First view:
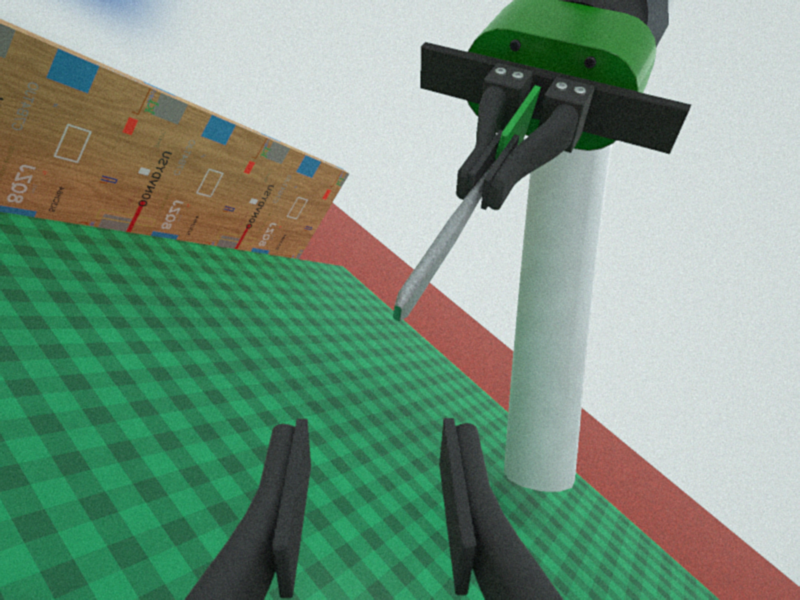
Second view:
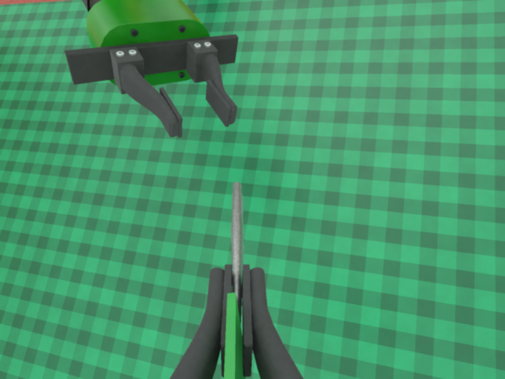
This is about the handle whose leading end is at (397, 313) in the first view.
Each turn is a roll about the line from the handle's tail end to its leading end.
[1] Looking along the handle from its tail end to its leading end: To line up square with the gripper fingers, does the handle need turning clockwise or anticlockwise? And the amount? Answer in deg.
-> clockwise, 6.1°
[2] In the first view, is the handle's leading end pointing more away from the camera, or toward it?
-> toward
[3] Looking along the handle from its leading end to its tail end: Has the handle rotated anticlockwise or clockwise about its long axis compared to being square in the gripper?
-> clockwise
